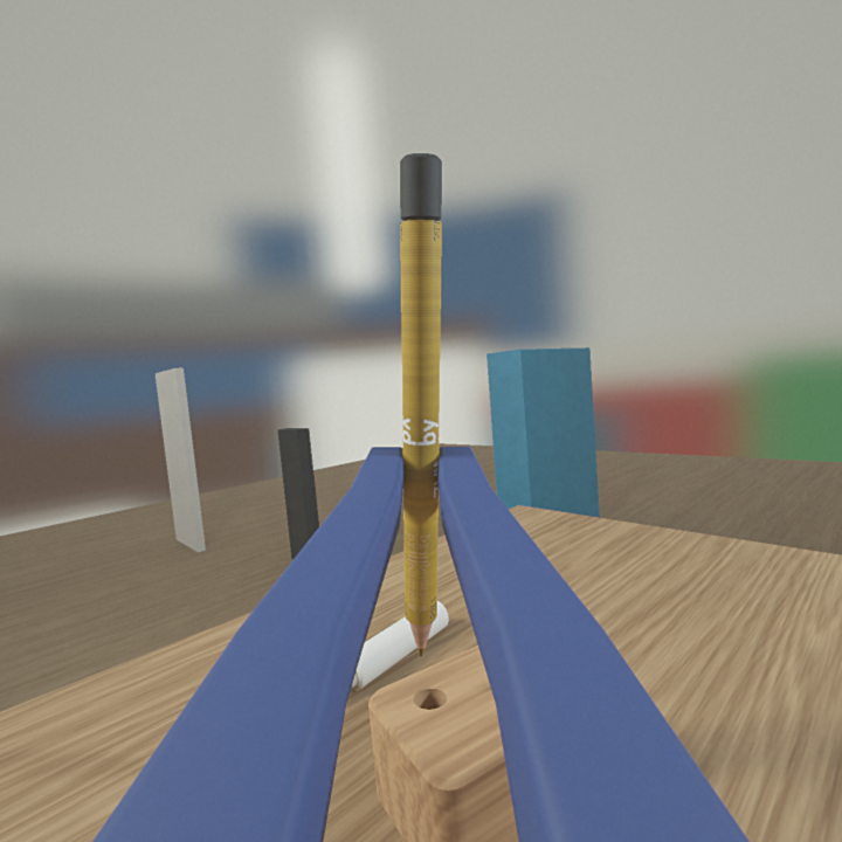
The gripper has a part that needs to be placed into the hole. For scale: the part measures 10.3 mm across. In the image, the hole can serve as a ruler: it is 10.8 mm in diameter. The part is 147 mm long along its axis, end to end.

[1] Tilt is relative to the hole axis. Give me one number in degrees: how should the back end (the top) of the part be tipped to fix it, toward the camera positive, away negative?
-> -12.1°

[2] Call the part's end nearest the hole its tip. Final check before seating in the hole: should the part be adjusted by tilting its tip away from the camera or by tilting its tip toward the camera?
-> It should be adjusted by tilting its tip 12.1° toward the camera.

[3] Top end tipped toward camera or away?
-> toward

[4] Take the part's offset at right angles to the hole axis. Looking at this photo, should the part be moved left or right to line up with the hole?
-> It should be moved right.

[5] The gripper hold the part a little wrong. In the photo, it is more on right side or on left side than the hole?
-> Left side

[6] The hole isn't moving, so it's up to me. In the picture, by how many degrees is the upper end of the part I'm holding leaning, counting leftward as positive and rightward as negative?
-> -4.2°

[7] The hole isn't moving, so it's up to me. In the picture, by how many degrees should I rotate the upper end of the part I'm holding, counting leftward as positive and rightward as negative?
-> 4.2°
